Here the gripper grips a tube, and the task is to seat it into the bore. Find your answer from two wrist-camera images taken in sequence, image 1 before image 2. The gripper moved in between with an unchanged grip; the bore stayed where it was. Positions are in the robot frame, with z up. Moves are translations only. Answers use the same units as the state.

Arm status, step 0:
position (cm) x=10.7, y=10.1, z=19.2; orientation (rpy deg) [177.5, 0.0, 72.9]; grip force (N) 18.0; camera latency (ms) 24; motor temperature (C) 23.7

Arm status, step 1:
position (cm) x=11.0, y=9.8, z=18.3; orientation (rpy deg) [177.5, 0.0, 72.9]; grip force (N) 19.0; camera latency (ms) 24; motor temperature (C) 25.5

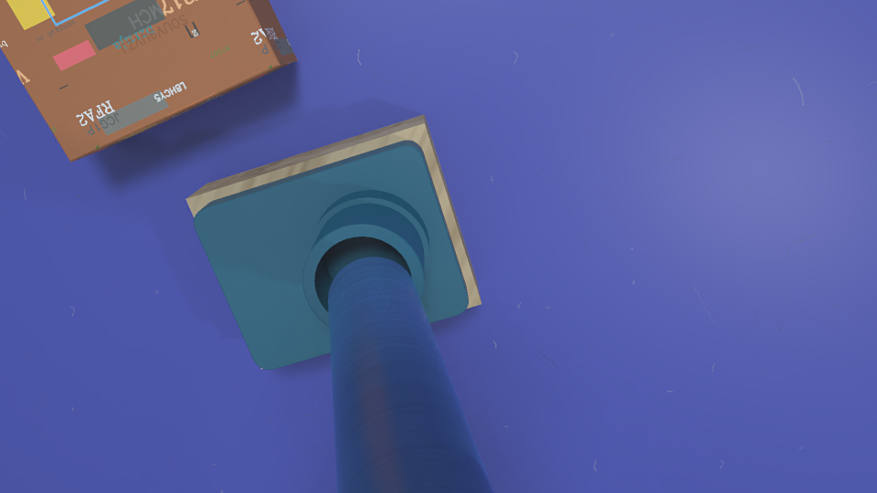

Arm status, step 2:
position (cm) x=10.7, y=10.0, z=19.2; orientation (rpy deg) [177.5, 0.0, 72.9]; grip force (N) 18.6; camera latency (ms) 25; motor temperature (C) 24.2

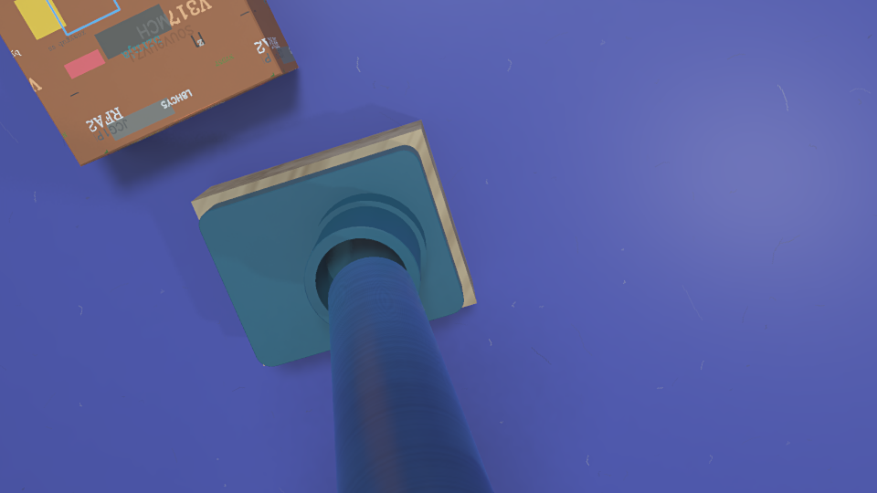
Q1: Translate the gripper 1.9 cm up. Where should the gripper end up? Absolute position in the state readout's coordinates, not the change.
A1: x=10.7, y=10.0, z=21.1
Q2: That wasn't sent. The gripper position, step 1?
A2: x=11.0, y=9.8, z=18.3
